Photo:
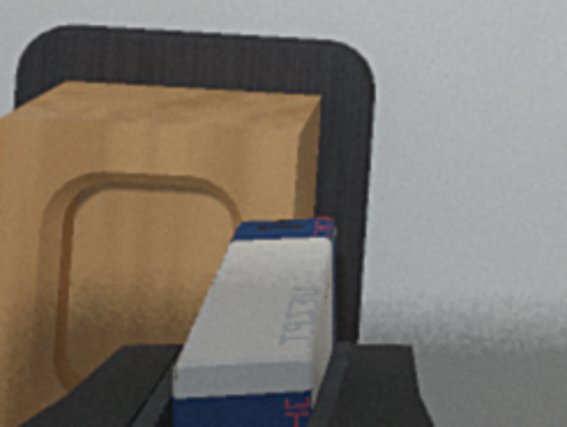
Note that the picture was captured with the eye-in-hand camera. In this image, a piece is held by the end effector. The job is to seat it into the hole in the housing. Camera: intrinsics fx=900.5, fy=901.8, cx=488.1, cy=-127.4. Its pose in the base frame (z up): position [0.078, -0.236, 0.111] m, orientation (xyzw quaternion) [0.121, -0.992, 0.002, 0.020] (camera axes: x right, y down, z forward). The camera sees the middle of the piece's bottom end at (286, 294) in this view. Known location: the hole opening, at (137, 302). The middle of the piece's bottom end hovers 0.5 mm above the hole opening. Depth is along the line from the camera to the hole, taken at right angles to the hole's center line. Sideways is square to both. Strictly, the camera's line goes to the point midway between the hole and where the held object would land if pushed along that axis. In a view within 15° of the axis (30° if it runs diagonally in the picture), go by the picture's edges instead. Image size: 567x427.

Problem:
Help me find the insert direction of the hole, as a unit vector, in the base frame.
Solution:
[0.00, 0.00, -1.00]

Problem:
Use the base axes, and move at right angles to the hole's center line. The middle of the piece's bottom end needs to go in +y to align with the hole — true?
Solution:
yes

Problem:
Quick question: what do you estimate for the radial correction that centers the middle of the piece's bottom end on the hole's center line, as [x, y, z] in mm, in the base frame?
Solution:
[14.4, 4.3, 0.0]

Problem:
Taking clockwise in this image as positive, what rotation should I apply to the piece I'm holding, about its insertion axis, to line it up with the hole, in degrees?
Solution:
+4°

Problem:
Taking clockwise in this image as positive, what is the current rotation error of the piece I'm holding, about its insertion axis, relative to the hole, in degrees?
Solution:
-4°

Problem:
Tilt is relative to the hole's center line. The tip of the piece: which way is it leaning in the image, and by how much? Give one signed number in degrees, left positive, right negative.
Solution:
3°

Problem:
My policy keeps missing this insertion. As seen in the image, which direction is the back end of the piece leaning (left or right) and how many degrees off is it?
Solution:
Right, 3 degrees

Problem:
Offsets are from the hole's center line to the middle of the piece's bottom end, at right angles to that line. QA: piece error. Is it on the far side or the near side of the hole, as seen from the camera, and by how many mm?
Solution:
Near side, 8.0 mm

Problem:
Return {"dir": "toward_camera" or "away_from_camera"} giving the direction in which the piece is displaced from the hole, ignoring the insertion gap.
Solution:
{"dir": "toward_camera"}
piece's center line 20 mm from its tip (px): (256, 412)
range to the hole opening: 10.7 cm
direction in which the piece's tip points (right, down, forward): [-0.10, 0.00, 0.99]
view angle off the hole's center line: 30°
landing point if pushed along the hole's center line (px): (287, 292)
